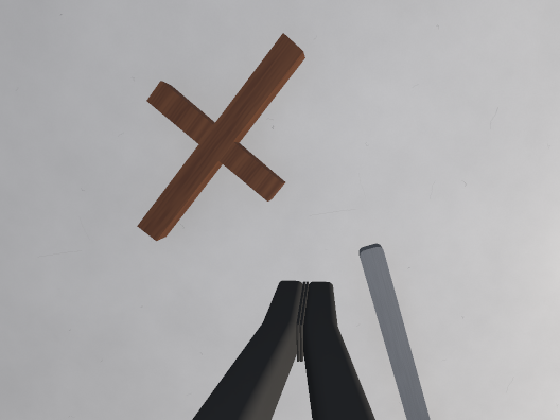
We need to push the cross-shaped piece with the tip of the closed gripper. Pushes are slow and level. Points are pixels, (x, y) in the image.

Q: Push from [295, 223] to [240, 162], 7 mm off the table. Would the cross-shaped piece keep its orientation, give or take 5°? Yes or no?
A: Yes
